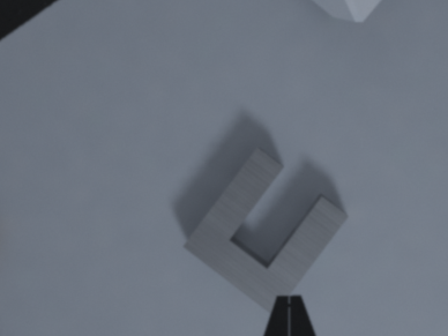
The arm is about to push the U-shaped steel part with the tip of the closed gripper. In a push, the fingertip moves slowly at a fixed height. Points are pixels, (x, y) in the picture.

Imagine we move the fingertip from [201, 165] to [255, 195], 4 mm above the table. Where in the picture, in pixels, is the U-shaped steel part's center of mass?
[261, 234]

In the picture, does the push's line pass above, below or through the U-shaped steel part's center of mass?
Above it

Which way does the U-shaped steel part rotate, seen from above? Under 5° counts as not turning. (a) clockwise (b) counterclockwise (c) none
a
